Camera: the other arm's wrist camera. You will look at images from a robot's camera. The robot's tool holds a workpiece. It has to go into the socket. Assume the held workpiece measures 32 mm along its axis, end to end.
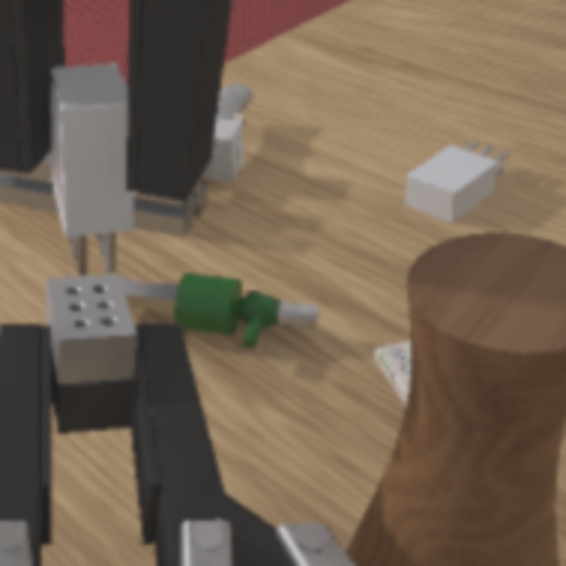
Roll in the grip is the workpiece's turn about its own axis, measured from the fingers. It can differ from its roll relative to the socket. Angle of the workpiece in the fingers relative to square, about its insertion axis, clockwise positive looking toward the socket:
-30°

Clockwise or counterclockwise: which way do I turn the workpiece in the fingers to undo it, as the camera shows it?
clockwise

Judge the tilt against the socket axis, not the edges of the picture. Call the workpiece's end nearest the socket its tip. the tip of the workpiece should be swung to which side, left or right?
left

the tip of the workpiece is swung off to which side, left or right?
right
